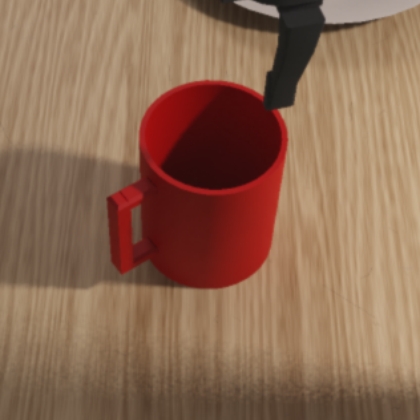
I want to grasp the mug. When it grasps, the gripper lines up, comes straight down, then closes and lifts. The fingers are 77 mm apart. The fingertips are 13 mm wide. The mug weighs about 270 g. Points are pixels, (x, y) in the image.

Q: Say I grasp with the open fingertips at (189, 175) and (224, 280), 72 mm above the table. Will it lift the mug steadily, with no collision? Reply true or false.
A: true
